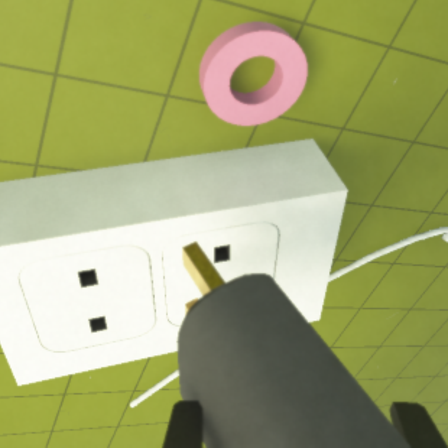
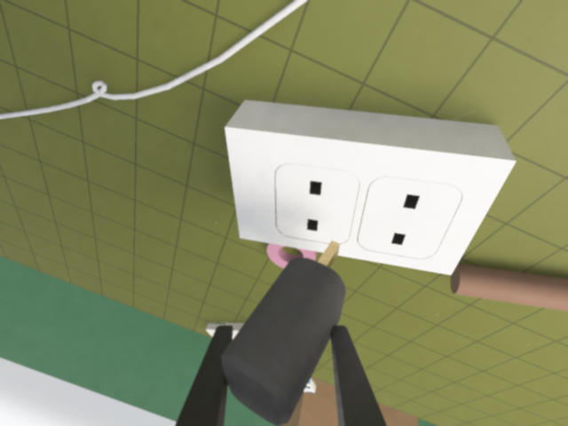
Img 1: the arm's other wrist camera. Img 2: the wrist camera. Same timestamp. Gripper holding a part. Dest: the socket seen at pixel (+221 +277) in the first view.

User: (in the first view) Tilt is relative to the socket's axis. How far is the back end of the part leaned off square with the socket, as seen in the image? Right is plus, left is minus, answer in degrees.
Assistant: 17°
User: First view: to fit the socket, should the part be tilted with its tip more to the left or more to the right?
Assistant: right
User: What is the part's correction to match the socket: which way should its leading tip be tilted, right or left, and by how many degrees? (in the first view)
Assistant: Right, 17 degrees
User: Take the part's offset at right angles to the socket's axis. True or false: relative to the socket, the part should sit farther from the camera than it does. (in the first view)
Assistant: True
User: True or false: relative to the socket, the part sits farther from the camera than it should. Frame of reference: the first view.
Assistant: False
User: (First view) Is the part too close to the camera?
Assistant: Yes.
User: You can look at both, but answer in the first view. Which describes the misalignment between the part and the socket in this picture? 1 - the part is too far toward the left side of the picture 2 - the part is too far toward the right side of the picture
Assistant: 1
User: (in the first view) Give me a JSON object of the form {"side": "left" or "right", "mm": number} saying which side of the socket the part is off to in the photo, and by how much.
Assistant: {"side": "left", "mm": 9}
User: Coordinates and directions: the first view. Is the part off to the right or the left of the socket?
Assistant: It's off to the left.
